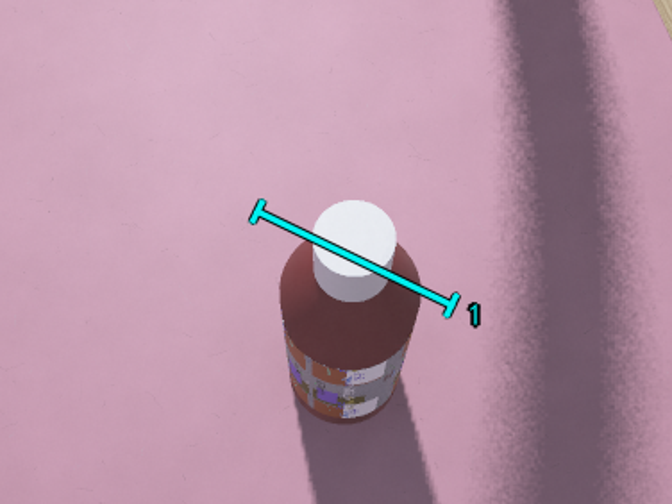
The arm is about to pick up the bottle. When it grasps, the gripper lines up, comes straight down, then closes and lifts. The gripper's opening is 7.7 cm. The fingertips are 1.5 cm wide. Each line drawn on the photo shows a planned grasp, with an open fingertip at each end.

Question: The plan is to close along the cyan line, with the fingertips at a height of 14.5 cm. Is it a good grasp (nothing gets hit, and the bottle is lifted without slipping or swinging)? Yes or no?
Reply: Yes
